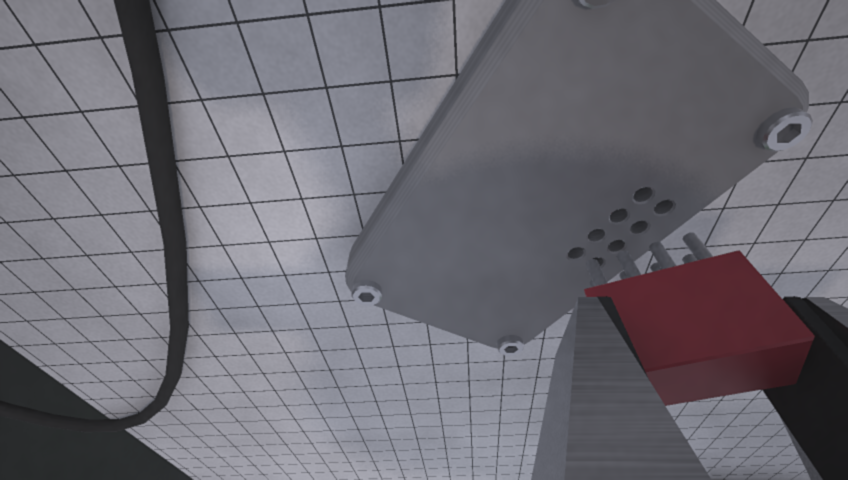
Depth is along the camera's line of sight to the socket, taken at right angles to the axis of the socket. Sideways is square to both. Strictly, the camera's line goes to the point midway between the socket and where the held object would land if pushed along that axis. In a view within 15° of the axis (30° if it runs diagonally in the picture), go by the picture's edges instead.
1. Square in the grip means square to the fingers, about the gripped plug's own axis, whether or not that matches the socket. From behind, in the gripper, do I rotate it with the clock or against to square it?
with
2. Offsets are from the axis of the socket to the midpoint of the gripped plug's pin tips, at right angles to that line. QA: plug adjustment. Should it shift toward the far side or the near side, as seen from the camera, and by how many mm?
Near side, 3.0 mm
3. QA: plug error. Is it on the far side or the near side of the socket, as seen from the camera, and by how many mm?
Far side, 3.0 mm
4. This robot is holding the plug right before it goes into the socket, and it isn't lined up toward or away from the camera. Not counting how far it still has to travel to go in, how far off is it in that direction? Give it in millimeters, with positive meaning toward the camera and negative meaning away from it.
-3.0 mm
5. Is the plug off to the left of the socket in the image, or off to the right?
It's off to the right.
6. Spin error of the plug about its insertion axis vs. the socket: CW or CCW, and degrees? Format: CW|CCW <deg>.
CW 37
